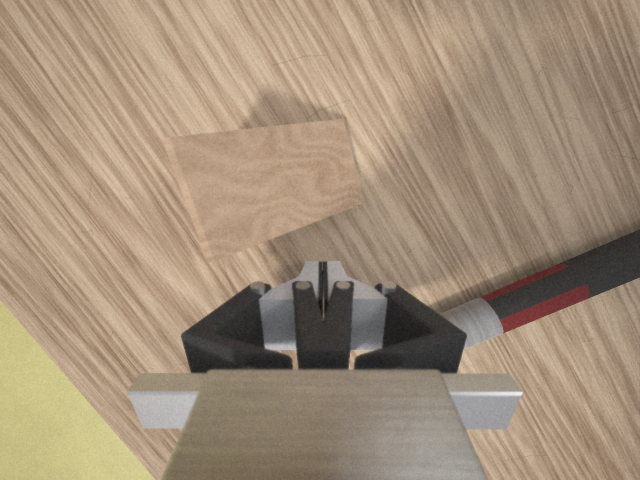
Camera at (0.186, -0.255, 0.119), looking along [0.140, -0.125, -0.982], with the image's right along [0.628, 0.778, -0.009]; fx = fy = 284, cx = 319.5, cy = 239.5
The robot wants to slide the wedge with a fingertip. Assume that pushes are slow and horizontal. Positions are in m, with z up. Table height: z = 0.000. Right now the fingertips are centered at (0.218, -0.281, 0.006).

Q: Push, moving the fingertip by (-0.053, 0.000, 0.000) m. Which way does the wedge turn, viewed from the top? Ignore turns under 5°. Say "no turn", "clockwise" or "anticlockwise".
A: clockwise
